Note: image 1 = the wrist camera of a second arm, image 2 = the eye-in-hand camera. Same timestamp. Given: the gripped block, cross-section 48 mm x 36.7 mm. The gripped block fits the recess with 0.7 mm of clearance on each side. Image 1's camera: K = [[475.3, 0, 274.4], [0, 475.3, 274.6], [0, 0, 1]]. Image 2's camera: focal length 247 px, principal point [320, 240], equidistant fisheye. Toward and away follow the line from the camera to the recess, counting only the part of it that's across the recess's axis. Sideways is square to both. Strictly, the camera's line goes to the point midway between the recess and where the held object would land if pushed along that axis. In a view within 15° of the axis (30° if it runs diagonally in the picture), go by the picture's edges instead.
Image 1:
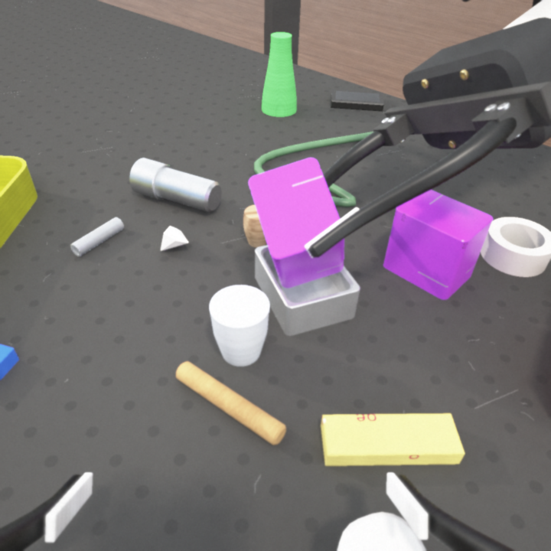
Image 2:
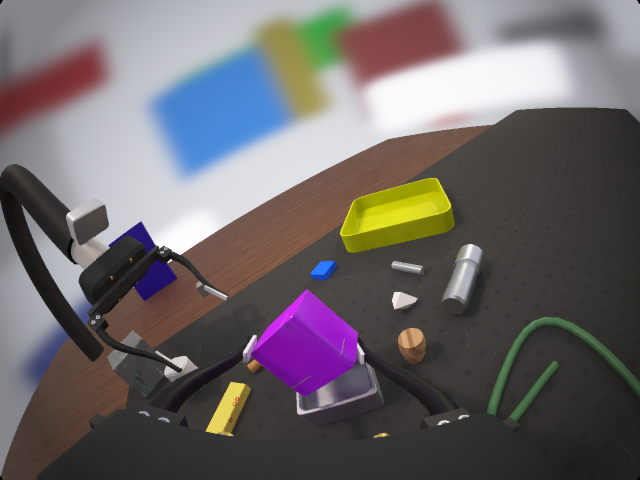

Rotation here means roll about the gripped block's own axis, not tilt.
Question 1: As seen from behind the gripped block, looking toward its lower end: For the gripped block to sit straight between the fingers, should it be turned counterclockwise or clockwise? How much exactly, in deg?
20 deg counterclockwise

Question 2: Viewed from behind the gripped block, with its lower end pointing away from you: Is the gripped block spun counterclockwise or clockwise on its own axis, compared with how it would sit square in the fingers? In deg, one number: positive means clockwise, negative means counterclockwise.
20

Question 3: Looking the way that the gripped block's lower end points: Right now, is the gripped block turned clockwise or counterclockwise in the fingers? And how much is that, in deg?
20 deg clockwise

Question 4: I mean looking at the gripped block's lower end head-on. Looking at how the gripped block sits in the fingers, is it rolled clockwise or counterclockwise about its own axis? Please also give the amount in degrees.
20 deg counterclockwise
